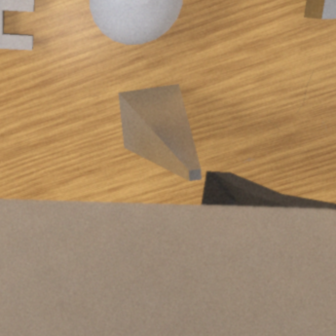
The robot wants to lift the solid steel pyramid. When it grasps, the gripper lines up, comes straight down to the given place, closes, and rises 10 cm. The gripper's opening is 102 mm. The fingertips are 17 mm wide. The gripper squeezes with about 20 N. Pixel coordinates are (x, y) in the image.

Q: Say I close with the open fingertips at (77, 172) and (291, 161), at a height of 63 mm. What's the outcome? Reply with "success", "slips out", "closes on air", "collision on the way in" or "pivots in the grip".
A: success
